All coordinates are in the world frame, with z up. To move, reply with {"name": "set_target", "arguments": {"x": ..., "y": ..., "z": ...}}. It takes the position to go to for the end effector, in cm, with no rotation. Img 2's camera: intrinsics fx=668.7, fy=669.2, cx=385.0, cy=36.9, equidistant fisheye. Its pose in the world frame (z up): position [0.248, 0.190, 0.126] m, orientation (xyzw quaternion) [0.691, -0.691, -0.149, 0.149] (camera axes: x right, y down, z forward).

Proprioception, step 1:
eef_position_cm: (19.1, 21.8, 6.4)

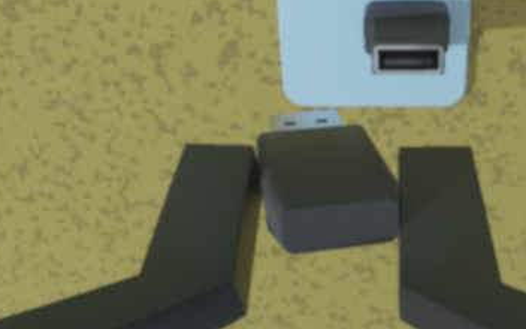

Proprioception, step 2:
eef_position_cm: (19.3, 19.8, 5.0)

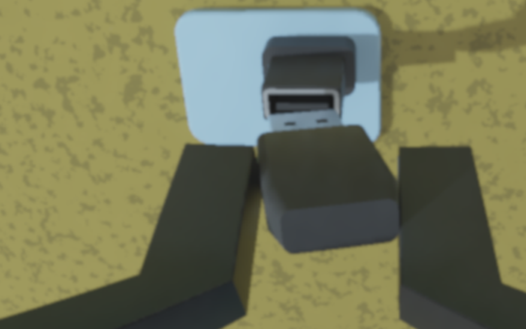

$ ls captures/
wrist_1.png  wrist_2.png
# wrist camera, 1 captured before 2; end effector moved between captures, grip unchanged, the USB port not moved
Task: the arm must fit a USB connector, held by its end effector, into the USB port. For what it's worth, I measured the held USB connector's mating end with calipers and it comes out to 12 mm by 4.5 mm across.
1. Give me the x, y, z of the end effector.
(19.3, 19.8, 5.0)
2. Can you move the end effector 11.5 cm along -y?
{"name": "set_target", "arguments": {"x": 19.3, "y": 8.3, "z": 5.0}}
